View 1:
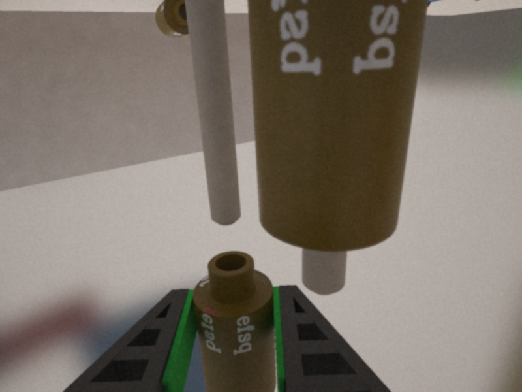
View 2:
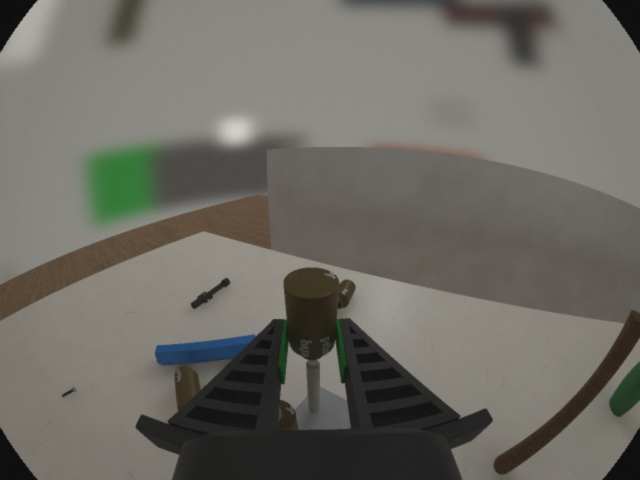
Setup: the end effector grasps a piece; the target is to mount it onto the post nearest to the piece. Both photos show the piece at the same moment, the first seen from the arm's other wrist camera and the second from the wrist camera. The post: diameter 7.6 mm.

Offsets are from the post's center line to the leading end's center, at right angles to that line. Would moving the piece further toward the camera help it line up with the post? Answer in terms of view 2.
No
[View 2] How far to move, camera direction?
1.8 mm away from the camera.
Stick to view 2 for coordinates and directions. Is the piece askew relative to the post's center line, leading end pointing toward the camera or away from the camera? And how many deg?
Away, 3 degrees
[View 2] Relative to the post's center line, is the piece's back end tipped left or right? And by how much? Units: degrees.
0 degrees
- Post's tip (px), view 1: (226, 221)
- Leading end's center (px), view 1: (230, 262)
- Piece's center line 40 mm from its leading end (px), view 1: (240, 375)
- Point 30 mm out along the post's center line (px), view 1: (235, 312)
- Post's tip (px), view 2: (312, 362)
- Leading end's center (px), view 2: (312, 351)
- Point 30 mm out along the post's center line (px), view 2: (312, 320)
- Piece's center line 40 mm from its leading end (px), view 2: (311, 286)
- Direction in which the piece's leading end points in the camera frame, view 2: [-0.01, 0.92, 0.40]
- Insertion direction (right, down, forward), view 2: [-0.01, 0.94, 0.35]
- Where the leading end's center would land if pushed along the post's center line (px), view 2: (312, 364)
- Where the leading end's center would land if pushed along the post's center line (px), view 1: (227, 224)
